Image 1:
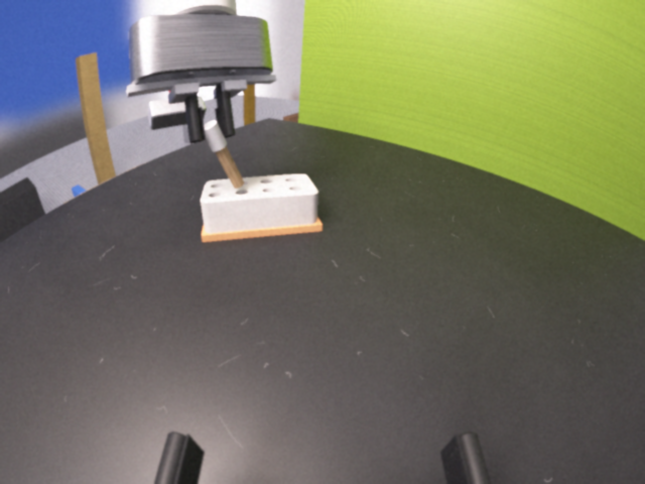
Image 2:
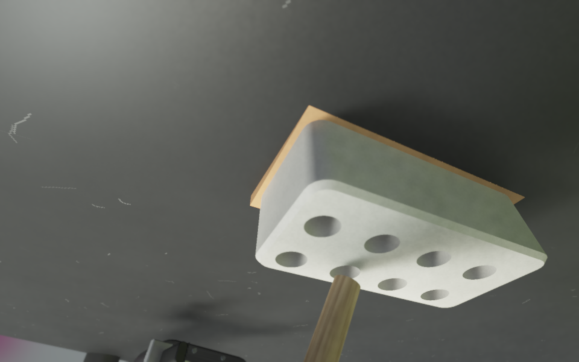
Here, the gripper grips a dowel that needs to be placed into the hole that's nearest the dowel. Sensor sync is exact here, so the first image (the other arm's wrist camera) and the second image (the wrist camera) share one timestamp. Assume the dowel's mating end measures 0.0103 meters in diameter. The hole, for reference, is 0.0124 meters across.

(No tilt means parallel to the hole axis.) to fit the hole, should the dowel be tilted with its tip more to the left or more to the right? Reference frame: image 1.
left
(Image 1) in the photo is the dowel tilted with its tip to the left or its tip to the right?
right
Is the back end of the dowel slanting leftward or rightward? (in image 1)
It slants leftward.
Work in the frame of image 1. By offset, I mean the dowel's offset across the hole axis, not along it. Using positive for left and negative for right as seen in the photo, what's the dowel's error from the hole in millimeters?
+2 mm
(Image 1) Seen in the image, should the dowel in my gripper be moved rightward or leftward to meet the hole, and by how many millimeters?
Rightward, 2 mm
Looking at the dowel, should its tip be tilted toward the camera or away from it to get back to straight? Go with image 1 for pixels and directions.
toward
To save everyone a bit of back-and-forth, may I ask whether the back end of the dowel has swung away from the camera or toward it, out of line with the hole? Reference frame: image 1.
Toward
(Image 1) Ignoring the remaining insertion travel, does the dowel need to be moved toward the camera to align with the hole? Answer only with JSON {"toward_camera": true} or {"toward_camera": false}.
{"toward_camera": true}
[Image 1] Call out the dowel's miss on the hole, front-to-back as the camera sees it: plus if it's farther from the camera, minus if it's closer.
+4 mm
